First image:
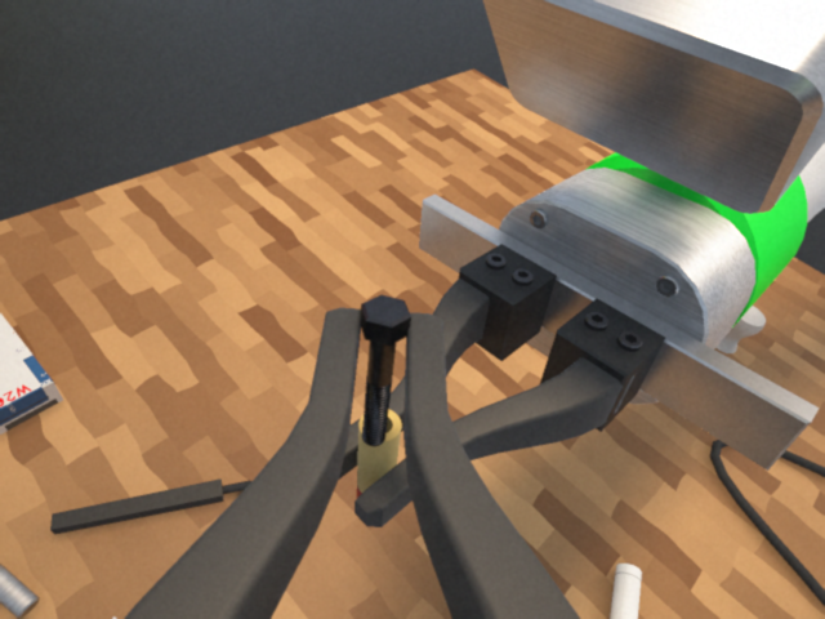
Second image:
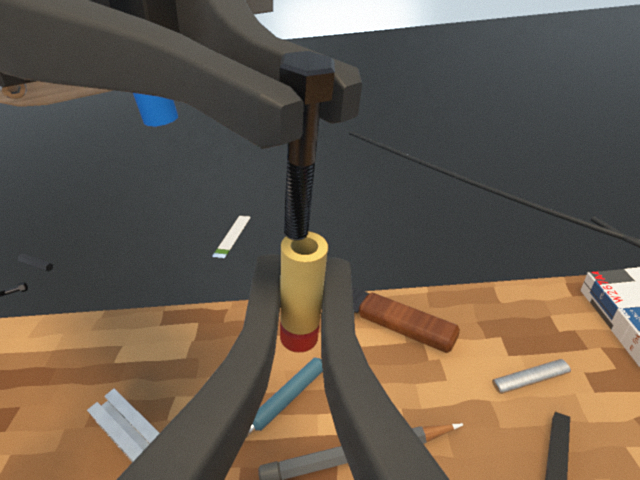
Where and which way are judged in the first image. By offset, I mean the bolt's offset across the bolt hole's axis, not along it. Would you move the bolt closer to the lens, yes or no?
No

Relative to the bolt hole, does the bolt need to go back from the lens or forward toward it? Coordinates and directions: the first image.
Back from the lens, 3.0 mm.

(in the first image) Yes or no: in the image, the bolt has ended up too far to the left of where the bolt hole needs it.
Yes

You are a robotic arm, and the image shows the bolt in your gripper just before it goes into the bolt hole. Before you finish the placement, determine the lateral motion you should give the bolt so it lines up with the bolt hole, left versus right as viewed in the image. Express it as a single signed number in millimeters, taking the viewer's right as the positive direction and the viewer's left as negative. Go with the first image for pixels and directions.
+0.9 mm

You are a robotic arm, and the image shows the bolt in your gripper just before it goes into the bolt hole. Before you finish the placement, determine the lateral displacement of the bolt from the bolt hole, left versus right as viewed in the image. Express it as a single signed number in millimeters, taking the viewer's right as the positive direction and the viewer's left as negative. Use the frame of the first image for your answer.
-0.9 mm

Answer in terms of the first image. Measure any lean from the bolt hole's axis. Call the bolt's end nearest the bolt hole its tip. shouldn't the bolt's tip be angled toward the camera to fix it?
no

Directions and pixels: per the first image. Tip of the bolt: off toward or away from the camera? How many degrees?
Toward, 3°

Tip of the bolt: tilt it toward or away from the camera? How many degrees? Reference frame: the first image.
Away, 3°
